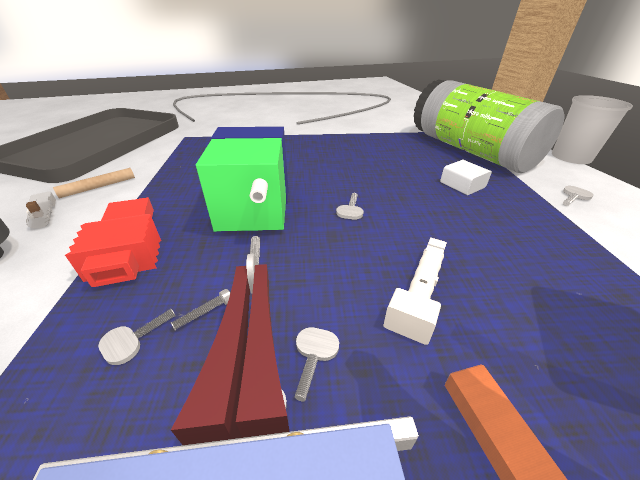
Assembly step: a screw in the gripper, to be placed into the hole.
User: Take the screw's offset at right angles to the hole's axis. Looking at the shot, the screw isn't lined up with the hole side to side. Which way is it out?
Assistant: Right
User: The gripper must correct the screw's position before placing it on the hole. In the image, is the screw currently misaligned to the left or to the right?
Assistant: To the right
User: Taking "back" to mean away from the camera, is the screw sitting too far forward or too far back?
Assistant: too far back
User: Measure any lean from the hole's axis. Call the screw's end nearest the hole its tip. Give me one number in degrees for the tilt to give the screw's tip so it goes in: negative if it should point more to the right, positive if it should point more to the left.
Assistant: -4°
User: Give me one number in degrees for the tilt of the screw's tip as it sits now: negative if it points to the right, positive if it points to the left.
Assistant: +4°
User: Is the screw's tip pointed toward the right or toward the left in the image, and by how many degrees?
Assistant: Toward the left, 4°
